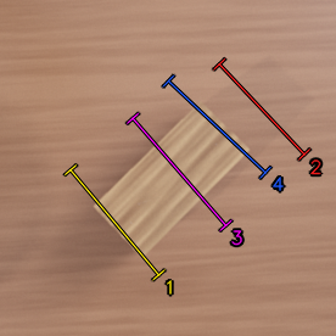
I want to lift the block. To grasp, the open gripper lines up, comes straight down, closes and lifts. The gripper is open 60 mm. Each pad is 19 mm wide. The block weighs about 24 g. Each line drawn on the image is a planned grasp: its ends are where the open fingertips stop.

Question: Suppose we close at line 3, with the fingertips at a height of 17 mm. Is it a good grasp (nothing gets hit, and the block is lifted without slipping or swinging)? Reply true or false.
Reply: true
